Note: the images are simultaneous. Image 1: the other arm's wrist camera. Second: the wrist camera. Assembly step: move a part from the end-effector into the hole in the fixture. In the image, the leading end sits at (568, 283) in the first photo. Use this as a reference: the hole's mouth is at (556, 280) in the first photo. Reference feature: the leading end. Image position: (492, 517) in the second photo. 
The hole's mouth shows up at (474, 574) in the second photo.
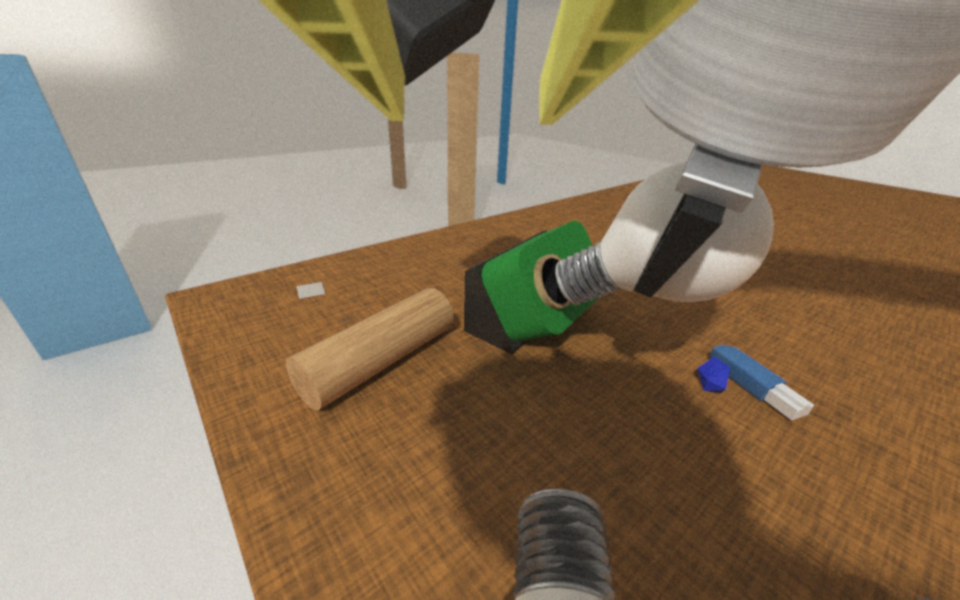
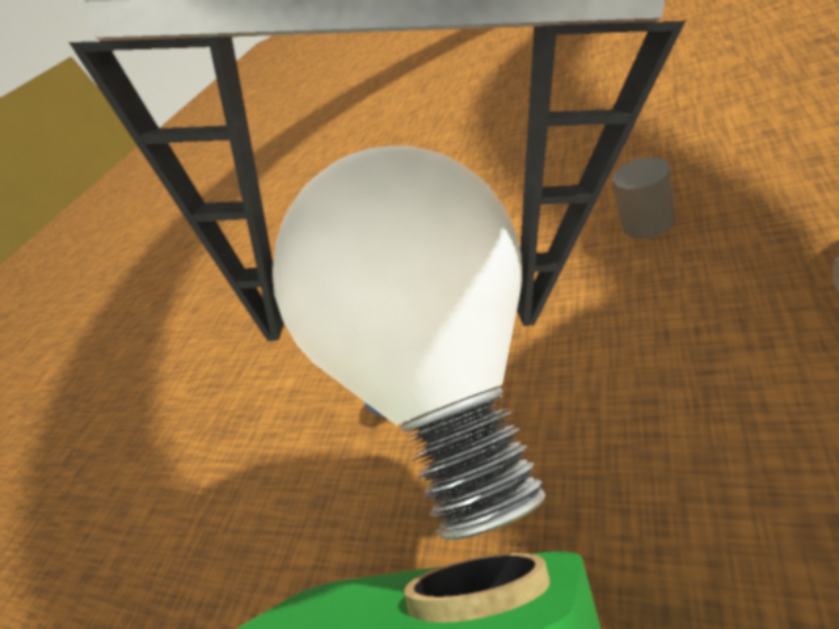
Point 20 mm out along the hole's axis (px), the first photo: (588, 271)
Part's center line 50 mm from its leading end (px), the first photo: (663, 243)
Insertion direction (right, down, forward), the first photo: [-0.67, 0.21, 0.71]
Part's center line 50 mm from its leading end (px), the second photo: (413, 311)
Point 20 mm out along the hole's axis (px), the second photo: (453, 479)
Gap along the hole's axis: 10.5 mm
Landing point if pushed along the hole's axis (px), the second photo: (504, 568)
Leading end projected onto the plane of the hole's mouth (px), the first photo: (552, 287)
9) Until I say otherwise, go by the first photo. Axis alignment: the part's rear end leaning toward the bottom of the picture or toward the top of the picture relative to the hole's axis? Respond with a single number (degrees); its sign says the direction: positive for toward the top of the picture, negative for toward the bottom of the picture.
6
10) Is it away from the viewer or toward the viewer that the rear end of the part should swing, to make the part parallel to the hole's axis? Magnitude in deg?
Toward, 7 deg
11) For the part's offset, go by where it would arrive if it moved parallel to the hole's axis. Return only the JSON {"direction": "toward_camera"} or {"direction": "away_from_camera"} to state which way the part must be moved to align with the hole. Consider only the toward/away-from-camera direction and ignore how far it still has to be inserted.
{"direction": "away_from_camera"}
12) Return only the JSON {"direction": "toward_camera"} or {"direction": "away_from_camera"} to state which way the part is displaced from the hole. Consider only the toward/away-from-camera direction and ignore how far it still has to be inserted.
{"direction": "toward_camera"}
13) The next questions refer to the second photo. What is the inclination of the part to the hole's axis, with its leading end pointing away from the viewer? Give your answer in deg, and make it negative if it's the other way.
2
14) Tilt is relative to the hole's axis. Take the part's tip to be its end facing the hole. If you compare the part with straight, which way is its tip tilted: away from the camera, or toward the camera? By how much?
Away from the camera, 2 degrees
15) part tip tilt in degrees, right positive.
9
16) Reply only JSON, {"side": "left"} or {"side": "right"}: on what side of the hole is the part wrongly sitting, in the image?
{"side": "right"}
